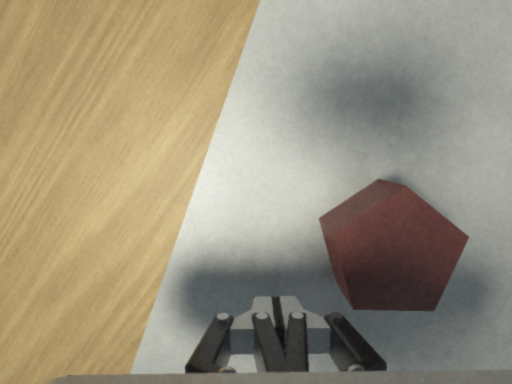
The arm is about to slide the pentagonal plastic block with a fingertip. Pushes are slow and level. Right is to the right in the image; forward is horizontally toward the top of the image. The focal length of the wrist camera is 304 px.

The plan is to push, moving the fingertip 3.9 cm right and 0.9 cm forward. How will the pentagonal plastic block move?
It slides, and turns counterclockwise by about 40° (seen from above).
